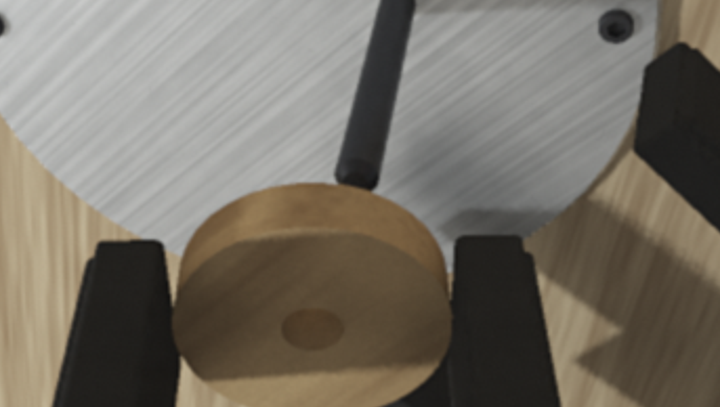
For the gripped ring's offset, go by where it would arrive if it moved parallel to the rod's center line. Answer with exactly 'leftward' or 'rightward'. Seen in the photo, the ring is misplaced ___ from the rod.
leftward
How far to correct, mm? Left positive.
-2.3 mm
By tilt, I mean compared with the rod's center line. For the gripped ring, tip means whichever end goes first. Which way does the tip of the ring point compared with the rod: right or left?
Left
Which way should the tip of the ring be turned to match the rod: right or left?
Right
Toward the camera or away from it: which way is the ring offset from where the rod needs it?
Away
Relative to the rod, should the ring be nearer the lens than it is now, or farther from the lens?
Nearer
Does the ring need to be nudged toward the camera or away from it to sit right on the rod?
Toward it
